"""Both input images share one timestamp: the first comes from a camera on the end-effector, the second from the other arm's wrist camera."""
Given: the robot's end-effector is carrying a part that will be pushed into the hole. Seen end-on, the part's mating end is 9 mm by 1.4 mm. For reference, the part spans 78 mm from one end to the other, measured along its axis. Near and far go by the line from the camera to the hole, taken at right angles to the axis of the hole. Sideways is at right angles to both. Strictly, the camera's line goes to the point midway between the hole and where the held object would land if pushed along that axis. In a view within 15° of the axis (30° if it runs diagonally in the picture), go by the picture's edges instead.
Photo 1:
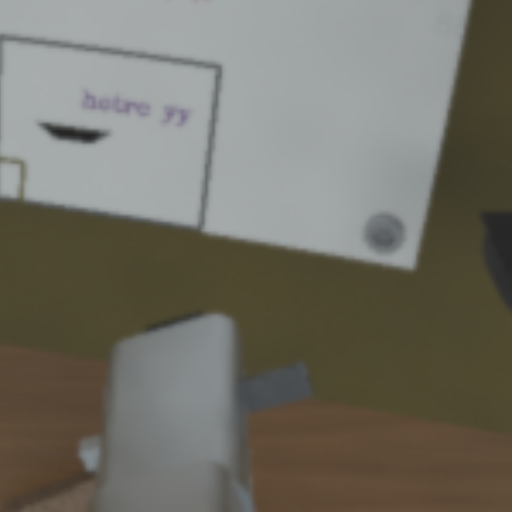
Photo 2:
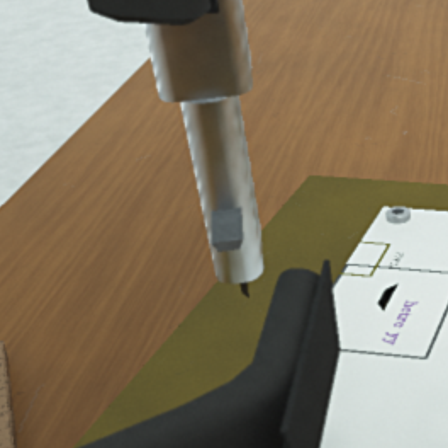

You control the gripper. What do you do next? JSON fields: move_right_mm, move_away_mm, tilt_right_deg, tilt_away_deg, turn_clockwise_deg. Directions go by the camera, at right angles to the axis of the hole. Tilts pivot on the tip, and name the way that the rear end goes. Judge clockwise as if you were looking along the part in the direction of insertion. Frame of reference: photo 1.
{"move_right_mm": -25.4, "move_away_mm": -15.2, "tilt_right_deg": -8, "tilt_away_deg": 6, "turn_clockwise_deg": 24}
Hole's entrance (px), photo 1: [73, 134]
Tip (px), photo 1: [175, 322]
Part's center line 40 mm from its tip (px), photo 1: [172, 488]
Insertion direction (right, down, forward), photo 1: [0.18, -0.61, 0.78]
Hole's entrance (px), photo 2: [386, 296]
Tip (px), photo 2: [245, 284]
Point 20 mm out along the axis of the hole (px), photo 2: [380, 213]
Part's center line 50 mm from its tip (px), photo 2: [202, 54]
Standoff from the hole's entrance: 13 mm
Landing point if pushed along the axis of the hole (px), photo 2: [252, 338]
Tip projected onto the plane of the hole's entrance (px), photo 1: [189, 279]
